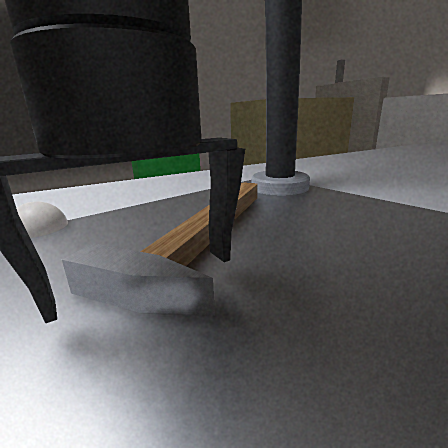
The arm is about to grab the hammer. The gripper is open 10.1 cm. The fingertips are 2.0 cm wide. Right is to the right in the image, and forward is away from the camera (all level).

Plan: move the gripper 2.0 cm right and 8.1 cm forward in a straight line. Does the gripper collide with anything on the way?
Yes.
